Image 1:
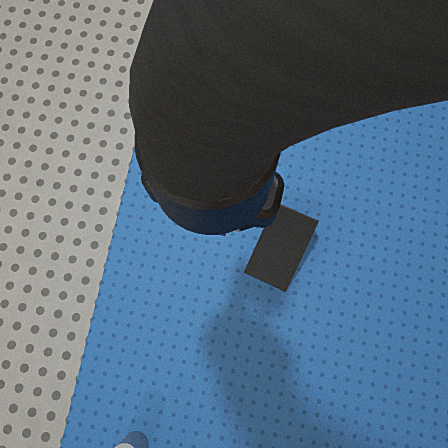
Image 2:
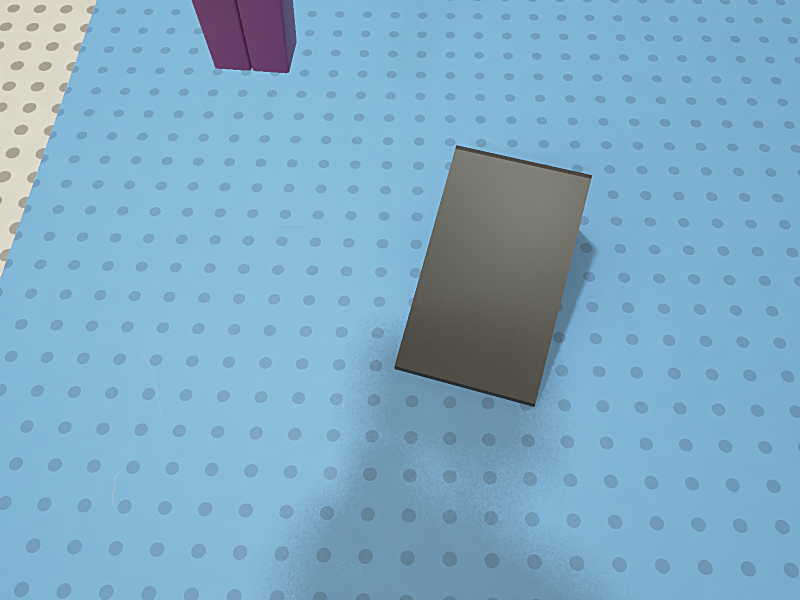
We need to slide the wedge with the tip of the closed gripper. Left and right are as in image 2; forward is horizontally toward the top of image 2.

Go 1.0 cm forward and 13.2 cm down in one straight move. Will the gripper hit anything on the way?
No
